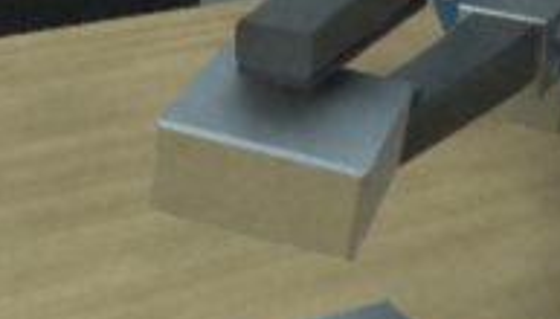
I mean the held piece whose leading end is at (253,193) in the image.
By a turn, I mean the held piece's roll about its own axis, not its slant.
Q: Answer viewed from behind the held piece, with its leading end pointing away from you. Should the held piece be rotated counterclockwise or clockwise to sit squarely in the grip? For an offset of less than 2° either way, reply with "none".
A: clockwise
